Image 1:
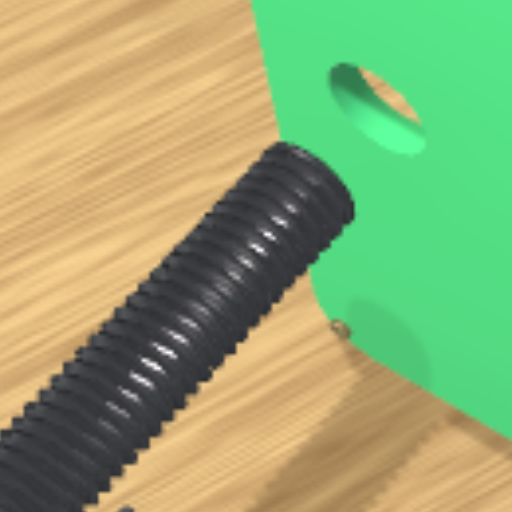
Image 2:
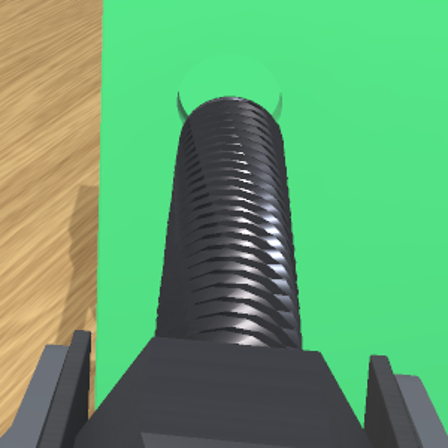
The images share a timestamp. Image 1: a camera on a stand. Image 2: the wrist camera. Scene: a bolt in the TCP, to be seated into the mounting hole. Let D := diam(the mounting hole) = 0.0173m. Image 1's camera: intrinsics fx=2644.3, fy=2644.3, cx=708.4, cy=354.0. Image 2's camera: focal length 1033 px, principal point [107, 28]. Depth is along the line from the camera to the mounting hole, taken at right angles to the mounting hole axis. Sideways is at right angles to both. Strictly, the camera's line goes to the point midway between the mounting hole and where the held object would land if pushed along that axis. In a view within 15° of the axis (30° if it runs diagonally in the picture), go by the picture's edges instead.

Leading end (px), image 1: [313, 181]
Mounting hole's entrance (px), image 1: [376, 109]
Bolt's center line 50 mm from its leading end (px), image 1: [76, 438]
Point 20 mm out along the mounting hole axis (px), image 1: [289, 206]
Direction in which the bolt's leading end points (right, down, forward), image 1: [0.55, -0.70, 0.44]
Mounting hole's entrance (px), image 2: [229, 103]
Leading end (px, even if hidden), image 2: [230, 142]
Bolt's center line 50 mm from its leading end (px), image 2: [228, 344]
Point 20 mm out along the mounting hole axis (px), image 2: [229, 157]
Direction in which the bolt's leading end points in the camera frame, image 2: [0.12, -0.33, 0.94]
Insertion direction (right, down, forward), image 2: [0.11, -0.33, 0.94]
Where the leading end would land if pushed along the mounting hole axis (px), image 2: [230, 103]
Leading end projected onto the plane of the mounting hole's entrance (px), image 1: [377, 110]

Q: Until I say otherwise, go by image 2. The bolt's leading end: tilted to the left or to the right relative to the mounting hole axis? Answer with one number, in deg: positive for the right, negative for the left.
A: 0.5

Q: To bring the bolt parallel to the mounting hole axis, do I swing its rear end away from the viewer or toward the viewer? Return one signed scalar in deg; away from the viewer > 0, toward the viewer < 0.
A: 0.2

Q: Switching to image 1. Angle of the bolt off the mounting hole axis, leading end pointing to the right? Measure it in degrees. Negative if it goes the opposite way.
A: 0.5
